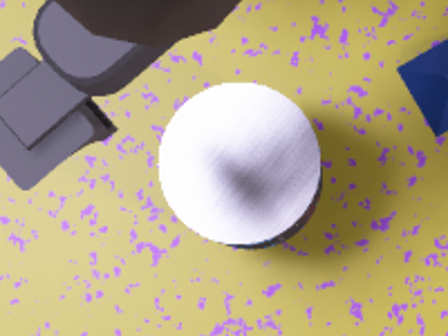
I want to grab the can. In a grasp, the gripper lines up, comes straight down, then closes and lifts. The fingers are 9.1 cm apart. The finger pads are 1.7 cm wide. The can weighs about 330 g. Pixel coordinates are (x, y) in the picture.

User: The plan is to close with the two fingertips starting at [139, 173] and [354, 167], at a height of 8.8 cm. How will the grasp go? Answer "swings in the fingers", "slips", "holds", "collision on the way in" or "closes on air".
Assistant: holds
